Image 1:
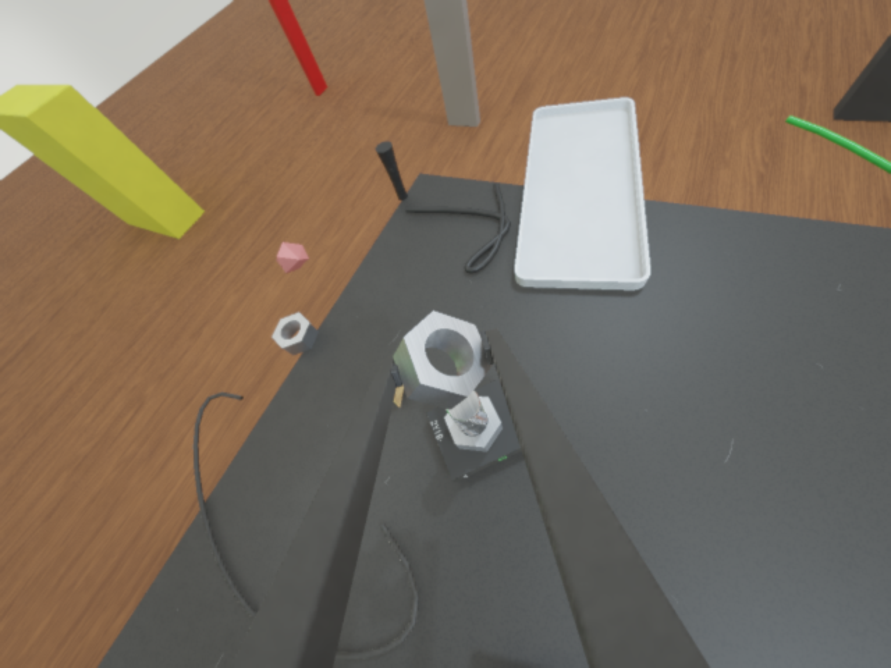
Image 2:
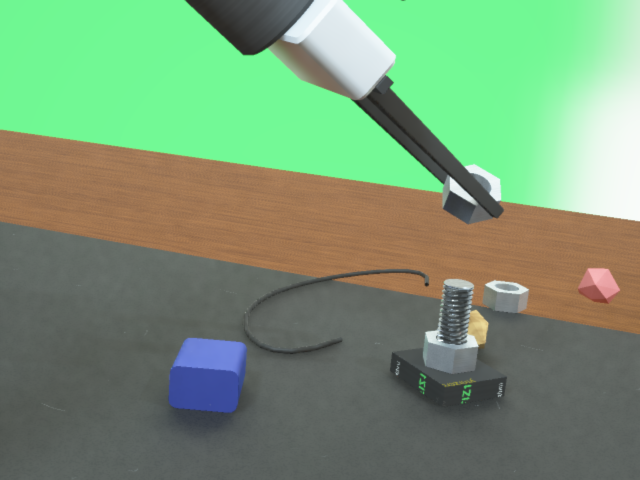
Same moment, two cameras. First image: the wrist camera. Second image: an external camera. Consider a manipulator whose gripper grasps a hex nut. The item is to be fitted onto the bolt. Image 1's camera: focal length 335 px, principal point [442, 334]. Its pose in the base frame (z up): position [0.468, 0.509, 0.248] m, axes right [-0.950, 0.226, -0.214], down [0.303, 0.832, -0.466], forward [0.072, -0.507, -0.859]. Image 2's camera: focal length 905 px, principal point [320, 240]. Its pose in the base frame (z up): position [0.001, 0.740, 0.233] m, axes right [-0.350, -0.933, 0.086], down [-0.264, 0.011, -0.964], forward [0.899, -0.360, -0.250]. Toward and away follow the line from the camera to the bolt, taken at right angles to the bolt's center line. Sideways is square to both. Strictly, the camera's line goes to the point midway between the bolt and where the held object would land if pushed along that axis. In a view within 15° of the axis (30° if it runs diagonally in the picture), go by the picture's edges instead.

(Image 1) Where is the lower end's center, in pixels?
[434, 369]

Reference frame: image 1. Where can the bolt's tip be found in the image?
[462, 403]

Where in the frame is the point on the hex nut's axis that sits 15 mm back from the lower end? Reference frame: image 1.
[448, 353]

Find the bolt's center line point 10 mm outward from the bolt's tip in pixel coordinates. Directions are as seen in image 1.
[459, 397]

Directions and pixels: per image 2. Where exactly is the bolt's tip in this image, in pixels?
[458, 283]

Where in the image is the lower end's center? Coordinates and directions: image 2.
[467, 203]

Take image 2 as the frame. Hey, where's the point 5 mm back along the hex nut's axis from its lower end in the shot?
[469, 198]

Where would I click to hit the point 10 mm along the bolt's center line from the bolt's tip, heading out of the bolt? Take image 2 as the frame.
[460, 268]

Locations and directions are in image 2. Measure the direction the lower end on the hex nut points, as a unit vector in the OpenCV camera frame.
[-0.17, 0.66, 0.73]

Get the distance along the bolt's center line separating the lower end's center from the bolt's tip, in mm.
51.3 mm

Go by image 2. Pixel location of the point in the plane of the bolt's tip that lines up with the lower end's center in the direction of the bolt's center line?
[457, 281]

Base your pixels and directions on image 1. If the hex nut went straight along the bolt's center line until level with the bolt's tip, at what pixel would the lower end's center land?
[456, 403]

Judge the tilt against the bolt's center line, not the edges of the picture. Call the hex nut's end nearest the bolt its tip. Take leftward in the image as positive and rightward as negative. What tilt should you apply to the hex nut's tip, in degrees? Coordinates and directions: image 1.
-30.1°

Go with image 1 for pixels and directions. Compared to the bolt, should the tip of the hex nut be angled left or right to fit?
Right.
